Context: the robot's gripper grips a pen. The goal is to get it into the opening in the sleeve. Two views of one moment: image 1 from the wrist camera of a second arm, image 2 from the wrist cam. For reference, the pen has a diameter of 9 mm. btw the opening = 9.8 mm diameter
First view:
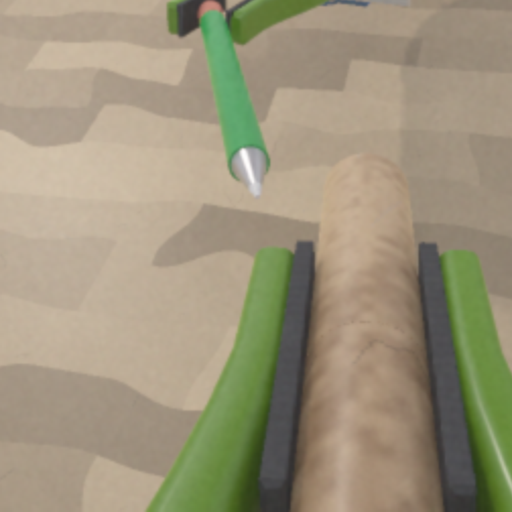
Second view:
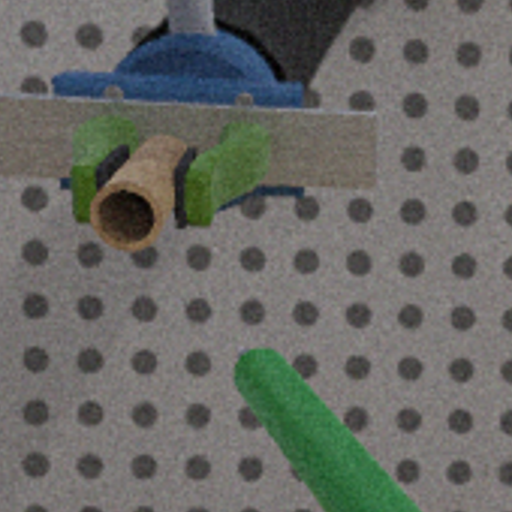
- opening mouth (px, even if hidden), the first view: (366, 191)
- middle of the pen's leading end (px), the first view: (257, 196)
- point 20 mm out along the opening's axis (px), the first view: (366, 135)
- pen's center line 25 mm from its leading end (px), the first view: (243, 141)
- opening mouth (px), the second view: (126, 217)
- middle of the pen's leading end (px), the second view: (241, 349)
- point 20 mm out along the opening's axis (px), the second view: (110, 239)
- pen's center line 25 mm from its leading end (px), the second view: (278, 396)
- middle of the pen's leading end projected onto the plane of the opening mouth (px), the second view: (247, 306)
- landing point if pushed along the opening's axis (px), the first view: (234, 283)
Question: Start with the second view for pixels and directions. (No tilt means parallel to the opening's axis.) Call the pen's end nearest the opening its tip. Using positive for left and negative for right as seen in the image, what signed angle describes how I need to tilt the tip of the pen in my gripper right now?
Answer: -15°
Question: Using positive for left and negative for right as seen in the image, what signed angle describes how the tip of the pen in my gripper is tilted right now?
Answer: 15°
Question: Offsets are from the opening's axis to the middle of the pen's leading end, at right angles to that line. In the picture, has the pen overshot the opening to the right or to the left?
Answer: It has overshot to the right.
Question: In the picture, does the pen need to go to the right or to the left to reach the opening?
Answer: It needs to go to the left.
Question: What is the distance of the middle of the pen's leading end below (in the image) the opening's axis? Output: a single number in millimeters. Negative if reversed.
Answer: 18
